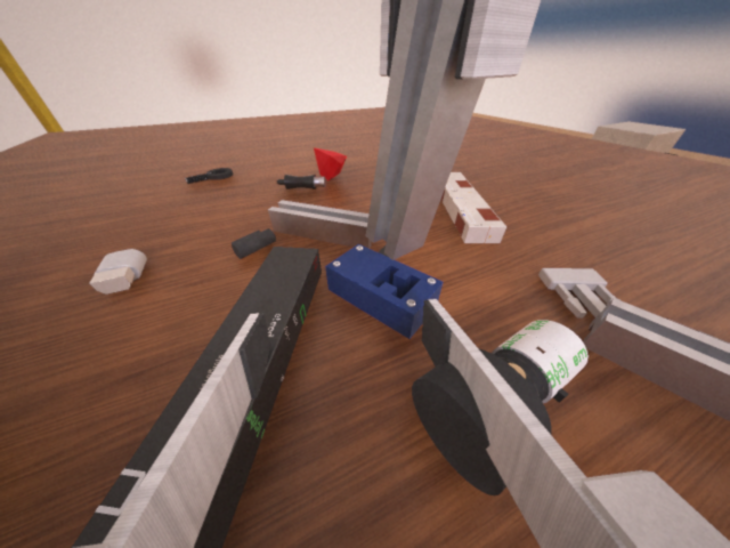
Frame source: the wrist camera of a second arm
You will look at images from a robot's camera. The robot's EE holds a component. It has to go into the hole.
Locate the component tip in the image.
x=394, y=241

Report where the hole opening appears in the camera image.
x=395, y=280

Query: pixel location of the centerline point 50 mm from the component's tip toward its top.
x=419, y=143

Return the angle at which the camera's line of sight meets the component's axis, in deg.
53 deg

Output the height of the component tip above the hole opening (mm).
28 mm

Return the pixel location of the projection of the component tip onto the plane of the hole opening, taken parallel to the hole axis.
x=390, y=280

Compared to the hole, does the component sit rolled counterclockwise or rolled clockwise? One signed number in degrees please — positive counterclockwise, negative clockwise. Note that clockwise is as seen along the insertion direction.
-13

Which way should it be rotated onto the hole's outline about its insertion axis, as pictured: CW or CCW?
CCW

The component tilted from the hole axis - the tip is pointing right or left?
Left

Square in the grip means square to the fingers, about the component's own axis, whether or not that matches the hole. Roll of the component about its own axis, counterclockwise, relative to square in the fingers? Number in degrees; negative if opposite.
0

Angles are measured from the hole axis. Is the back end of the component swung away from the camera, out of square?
No

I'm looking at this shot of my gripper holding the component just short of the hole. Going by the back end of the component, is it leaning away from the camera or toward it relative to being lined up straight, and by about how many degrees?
Toward the camera, 6°
